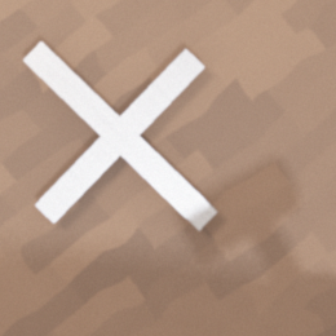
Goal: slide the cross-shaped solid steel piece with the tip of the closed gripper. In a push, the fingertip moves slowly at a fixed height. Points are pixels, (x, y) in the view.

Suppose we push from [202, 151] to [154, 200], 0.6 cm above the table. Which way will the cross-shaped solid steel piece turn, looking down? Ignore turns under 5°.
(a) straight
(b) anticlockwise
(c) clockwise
c
